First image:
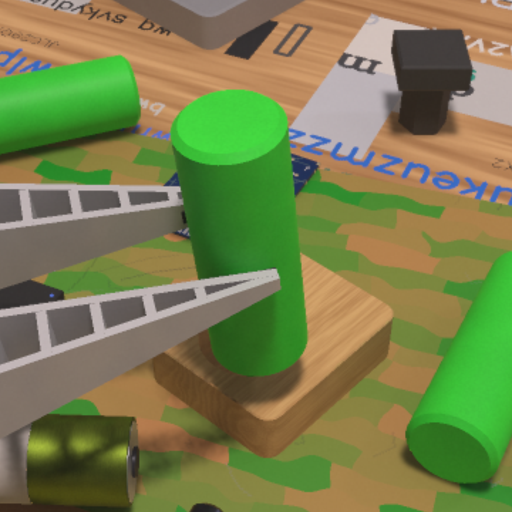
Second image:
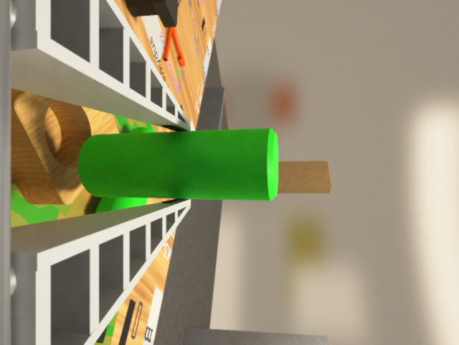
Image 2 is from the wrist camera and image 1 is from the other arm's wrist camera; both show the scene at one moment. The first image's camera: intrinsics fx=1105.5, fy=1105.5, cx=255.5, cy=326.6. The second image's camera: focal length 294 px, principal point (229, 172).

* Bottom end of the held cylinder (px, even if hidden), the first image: (260, 342)
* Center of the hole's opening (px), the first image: (250, 337)
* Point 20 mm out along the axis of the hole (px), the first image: (251, 291)
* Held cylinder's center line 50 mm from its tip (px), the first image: (241, 217)
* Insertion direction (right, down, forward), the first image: [-0.01, 0.69, 0.72]
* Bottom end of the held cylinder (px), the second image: (97, 165)
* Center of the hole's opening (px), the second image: (70, 132)
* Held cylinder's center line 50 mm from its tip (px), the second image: (200, 165)
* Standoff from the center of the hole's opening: 13.8 mm
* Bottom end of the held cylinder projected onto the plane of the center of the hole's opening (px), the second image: (69, 166)
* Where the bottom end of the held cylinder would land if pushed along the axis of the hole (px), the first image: (259, 374)

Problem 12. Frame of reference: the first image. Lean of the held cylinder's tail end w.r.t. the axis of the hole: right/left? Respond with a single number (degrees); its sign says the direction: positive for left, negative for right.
+6

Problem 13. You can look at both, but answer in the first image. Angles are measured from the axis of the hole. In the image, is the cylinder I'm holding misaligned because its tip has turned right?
Yes

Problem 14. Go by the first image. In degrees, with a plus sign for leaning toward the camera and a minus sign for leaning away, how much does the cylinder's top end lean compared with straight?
+2°

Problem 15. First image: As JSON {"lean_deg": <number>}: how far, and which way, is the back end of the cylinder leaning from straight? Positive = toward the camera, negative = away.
{"lean_deg": 2}

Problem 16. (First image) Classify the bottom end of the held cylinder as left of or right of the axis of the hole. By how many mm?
Right, 2.8 mm

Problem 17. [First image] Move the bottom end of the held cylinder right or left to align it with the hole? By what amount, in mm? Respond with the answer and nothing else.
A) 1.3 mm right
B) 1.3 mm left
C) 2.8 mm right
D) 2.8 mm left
D

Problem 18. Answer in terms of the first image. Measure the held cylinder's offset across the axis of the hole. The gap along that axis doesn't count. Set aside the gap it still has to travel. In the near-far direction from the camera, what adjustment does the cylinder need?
Move it farther from the camera.

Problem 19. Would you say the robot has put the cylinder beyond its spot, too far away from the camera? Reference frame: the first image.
No

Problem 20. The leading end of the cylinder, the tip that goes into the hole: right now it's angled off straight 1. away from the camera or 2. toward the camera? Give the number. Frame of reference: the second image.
1

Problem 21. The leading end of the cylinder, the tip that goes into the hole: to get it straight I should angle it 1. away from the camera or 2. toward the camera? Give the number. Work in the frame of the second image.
2

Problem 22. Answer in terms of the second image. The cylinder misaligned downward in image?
Yes
